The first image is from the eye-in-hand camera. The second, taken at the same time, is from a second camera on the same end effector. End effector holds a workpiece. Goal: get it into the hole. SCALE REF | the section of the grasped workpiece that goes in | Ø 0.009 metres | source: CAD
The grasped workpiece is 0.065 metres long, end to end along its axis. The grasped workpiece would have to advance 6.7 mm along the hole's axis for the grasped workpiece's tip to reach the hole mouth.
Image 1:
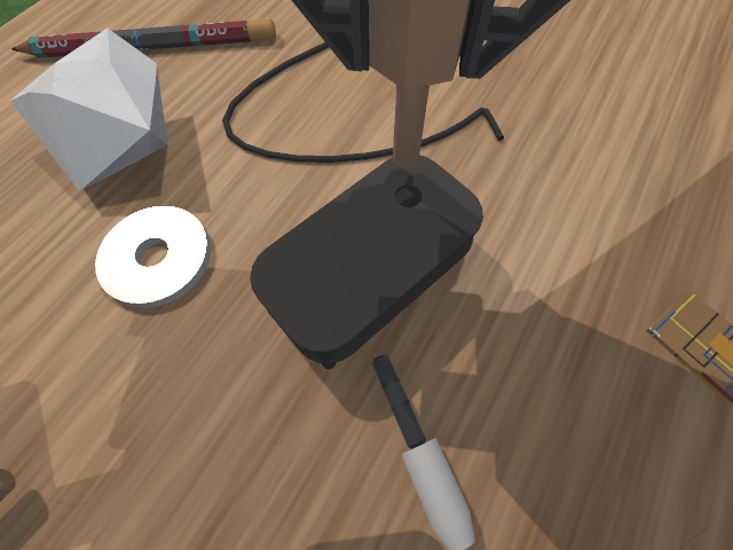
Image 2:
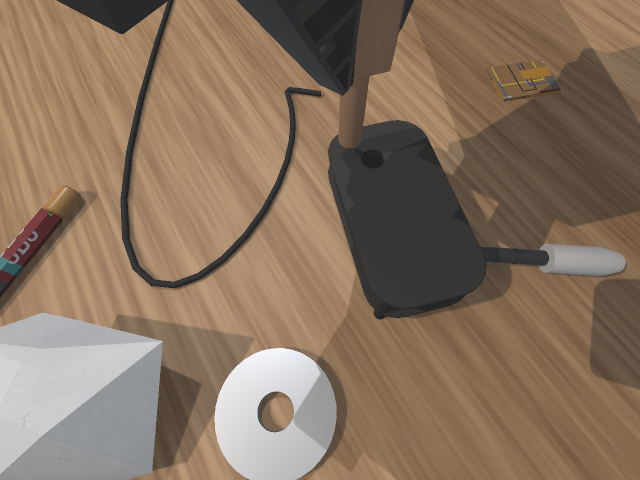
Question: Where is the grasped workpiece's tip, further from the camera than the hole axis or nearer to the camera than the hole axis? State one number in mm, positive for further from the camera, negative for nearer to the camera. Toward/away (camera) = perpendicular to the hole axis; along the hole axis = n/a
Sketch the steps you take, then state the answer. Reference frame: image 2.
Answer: Image 2: bottom at (349, 140), hole at (372, 159)
Image 1: bottom at (405, 159), hole at (408, 195)
Let g be the gap along the axis, d the offset away from image 2's camera, and s the offset to the right in image 2
s ≈ -9.9 mm
In image 2 it looks 5.5 mm out along the axis: 0.62 g + 0.78 d + 0.04 s = 5.5
In image 1 it looks -2.5 mm across the axis (right is positive): 0.89 d + 0.46 s = -2.5
Solving: g = 6.6 mm, d = 2.3 mm
Final answer: 2.3
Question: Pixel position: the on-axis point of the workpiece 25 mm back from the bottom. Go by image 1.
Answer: (411, 100)
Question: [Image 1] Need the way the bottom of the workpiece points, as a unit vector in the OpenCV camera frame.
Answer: [0.02, 0.41, 0.91]
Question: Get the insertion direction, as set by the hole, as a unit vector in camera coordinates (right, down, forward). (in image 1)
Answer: [0.02, 0.41, 0.91]
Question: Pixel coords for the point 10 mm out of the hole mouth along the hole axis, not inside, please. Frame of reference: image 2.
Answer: (375, 142)
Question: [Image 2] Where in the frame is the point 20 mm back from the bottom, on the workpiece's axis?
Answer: (353, 101)
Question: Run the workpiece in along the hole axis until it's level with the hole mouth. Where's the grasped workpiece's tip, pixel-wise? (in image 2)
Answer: (348, 151)
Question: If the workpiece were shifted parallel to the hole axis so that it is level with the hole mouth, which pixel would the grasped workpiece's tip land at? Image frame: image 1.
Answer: (404, 172)
